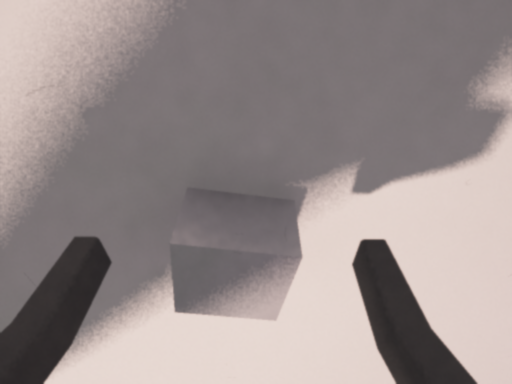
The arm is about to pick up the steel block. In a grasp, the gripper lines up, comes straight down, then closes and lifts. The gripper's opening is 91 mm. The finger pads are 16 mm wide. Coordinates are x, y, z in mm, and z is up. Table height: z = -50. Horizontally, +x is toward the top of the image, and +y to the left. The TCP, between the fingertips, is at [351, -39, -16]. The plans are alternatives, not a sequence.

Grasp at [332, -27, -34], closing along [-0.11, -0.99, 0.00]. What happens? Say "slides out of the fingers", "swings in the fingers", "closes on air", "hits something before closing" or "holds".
holds

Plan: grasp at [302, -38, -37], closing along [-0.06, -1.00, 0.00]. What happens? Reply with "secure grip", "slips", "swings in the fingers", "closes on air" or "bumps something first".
secure grip

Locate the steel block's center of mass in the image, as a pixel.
[233, 257]
